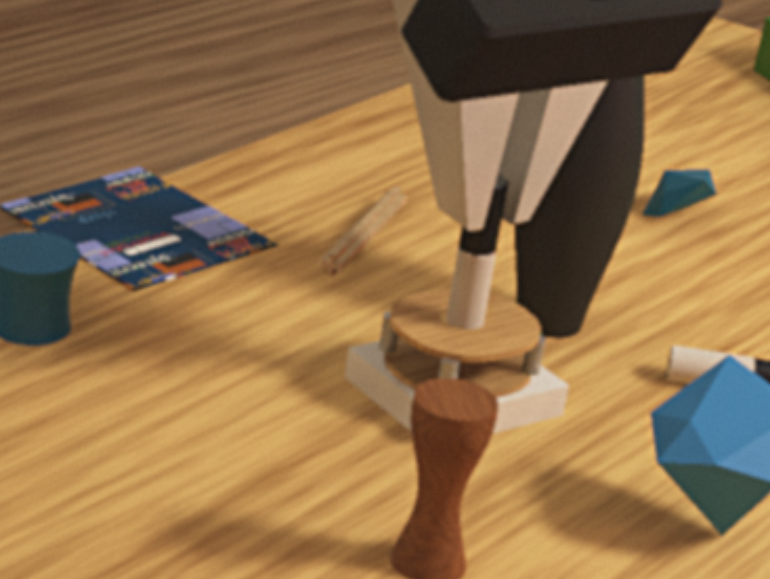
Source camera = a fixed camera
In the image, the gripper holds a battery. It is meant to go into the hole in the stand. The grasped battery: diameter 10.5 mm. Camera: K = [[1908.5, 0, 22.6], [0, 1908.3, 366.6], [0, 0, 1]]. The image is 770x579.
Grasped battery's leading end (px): (464, 321)
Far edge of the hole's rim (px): (460, 307)
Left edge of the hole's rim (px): (438, 313)
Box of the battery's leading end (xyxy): [446, 313, 482, 330]
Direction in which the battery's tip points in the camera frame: [-0.04, 0.87, 0.50]
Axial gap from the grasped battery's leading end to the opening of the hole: 0 mm
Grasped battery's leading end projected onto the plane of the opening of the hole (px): (464, 322)
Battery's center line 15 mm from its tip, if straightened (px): (472, 274)
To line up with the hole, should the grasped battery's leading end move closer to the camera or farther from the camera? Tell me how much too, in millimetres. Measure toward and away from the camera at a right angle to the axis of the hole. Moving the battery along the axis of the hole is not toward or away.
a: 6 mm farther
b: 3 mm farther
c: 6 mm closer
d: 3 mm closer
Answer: b
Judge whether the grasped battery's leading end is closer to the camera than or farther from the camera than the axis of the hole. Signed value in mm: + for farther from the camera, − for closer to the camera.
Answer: -3
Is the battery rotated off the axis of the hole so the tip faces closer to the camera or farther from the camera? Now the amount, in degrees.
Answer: 0°
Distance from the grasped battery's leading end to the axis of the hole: 3 mm
